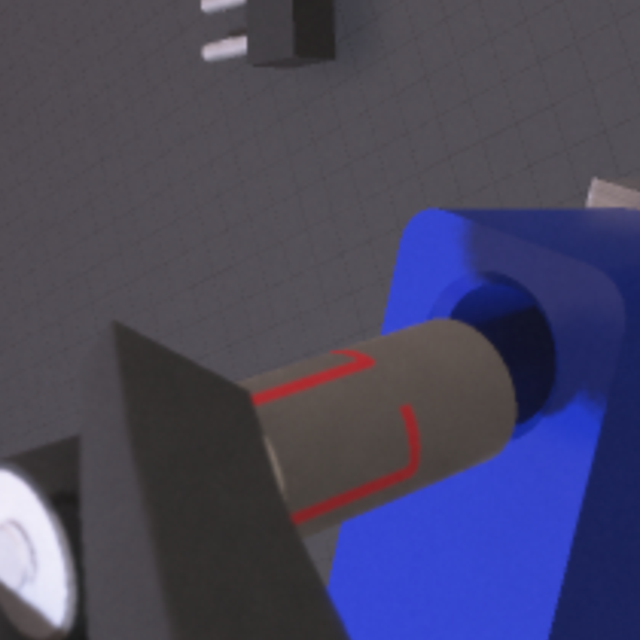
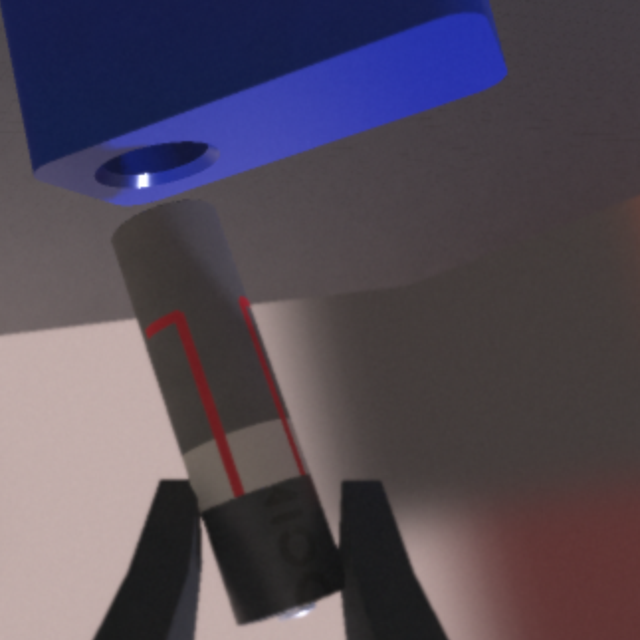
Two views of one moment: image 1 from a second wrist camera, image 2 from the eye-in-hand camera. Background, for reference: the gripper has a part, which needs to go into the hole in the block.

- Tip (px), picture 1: (456, 390)
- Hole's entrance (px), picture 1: (487, 356)
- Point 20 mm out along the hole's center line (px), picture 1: (379, 366)
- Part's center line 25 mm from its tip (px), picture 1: (312, 444)
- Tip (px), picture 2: (163, 224)
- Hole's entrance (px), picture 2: (158, 166)
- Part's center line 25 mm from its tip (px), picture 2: (210, 362)
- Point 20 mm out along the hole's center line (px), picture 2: (181, 275)
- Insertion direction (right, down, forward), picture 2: [-0.22, -0.97, 0.11]
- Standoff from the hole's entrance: 12.0 mm
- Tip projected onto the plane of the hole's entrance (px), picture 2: (148, 156)
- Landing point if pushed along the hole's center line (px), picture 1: (520, 383)

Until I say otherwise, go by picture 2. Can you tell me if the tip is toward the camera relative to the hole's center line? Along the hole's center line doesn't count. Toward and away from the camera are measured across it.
Yes

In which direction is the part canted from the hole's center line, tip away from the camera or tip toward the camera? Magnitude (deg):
7 degrees away

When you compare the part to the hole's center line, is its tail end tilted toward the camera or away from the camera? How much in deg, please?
7 degrees toward

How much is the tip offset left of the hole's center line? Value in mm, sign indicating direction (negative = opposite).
1.2

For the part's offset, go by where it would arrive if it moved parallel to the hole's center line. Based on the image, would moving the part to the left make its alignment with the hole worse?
Yes

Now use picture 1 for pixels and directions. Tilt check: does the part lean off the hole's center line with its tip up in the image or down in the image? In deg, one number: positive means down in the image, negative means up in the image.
-10

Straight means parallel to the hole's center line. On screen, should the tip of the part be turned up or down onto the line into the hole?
down
